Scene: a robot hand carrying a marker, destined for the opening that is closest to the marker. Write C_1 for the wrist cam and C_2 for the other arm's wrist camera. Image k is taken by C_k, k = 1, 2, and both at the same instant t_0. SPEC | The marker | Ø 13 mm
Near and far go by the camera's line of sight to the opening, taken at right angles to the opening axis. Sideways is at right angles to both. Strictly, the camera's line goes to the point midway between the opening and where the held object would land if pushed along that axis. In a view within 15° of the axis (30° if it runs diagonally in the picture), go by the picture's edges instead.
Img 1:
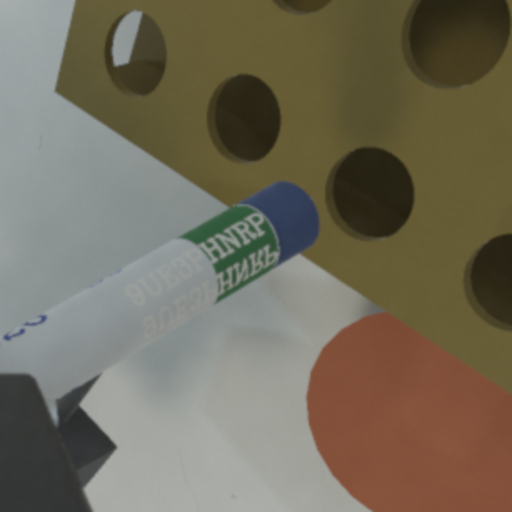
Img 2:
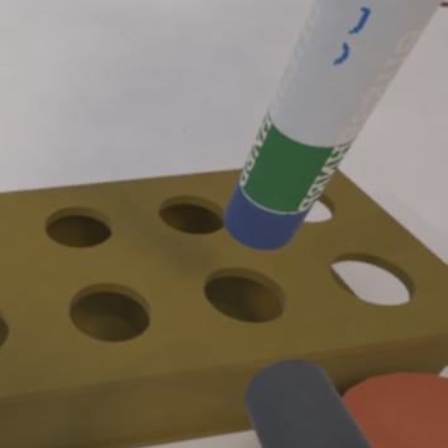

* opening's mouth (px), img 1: [368, 195]
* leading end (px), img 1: [293, 214]
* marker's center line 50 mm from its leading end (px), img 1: [74, 342]
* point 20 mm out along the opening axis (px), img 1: [305, 223]
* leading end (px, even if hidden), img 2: [257, 226]
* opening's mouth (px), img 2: [244, 293]
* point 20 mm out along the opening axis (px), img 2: [274, 217]
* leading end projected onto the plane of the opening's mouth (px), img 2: [231, 296]
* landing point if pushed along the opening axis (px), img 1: [352, 188]

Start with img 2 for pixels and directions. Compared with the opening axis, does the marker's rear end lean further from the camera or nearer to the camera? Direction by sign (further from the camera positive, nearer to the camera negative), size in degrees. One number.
-12.4

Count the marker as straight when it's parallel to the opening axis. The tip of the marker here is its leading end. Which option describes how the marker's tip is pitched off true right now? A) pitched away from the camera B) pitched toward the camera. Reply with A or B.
A

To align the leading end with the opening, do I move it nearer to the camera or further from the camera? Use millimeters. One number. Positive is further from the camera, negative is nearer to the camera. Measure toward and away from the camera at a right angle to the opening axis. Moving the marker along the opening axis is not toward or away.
2.4

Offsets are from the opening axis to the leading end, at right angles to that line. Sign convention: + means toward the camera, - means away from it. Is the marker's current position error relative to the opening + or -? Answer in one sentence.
The error is +.

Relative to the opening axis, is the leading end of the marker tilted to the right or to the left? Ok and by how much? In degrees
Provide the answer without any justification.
left, 5.3°

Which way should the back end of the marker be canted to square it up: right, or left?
It should be canted left.
